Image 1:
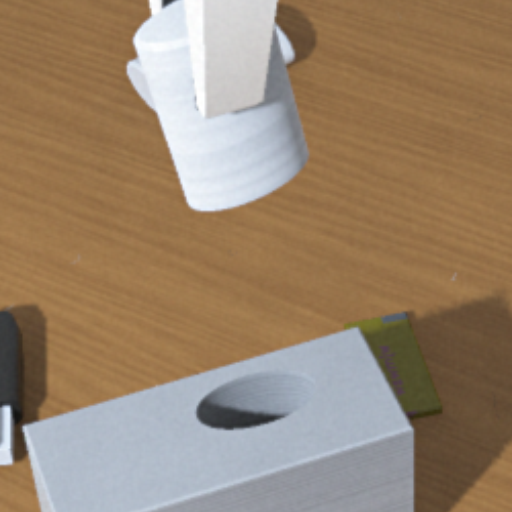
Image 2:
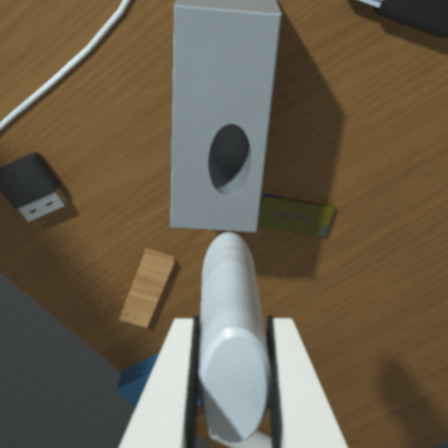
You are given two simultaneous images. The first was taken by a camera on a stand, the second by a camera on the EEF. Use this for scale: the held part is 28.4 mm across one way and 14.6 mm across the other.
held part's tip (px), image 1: (249, 180)
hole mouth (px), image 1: (256, 399)
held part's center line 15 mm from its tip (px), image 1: (234, 130)
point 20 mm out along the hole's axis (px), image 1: (251, 343)
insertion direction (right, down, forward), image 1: [0.05, 0.71, 0.70]
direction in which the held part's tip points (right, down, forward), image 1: [0.20, 0.67, 0.71]
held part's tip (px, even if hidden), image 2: (228, 277)
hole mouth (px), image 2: (229, 161)
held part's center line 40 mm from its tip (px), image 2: (233, 367)
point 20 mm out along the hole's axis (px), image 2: (229, 185)
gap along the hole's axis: 71 mm
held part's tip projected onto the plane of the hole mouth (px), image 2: (228, 167)
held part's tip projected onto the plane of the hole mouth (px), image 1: (266, 396)

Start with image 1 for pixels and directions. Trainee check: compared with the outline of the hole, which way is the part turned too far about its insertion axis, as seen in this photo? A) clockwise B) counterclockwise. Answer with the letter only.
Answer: B

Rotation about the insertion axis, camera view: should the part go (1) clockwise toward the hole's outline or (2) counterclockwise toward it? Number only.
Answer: 1

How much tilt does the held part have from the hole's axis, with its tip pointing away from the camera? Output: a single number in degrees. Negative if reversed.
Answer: 1

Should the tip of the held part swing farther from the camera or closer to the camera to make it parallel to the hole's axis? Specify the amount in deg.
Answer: closer, 1°

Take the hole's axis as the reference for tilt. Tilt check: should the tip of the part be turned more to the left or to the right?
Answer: left

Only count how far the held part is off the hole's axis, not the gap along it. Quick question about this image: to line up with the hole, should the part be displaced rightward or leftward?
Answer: It should be displaced leftward.

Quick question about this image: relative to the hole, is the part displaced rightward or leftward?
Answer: It's displaced rightward.

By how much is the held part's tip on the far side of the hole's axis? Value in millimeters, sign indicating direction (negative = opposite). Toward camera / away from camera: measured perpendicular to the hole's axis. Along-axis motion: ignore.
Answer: 1

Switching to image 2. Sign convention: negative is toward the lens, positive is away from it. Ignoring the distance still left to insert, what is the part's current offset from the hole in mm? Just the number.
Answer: 3

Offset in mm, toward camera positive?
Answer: -3 mm
